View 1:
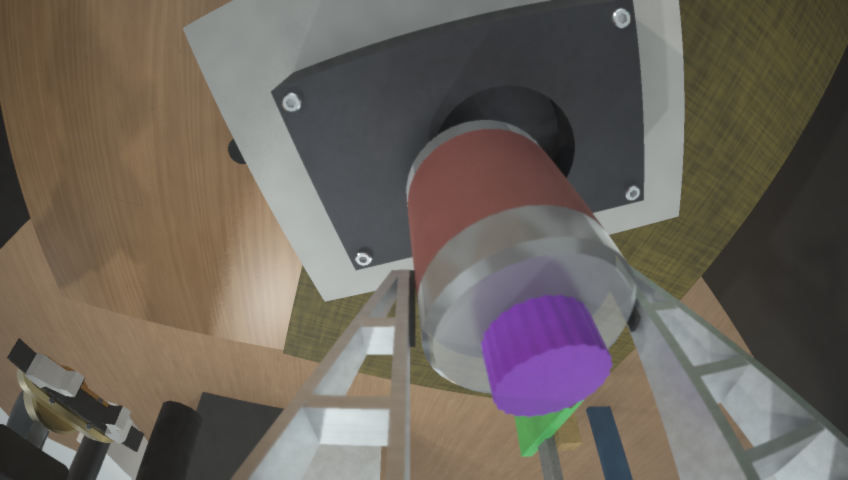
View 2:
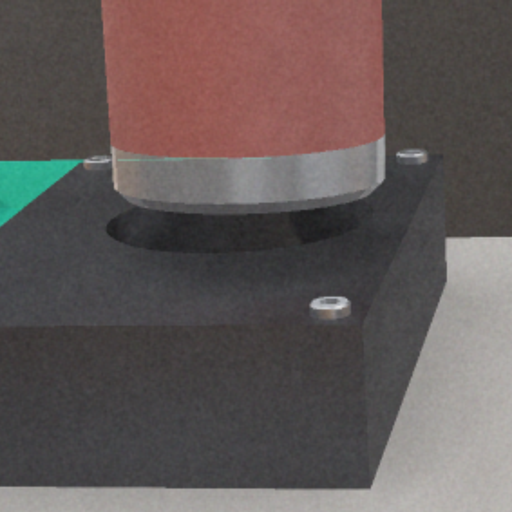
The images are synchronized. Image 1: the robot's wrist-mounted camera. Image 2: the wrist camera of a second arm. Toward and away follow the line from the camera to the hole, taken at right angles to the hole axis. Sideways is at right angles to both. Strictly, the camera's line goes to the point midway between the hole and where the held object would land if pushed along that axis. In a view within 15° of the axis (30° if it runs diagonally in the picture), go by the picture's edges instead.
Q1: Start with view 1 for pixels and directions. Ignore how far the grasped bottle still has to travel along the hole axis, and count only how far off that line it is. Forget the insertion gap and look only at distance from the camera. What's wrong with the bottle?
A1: Too far from the camera.

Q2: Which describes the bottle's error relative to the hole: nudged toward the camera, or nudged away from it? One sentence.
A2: It's nudged away from the camera.

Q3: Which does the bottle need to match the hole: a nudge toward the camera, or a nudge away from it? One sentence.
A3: It needs a nudge toward the camera.

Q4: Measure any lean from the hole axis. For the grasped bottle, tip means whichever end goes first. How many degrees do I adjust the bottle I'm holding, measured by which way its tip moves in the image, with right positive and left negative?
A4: 4°

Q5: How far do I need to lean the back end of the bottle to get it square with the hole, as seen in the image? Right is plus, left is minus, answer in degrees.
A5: -4°

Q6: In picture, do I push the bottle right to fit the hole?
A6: Yes

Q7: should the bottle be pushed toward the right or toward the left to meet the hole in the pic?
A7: toward the right
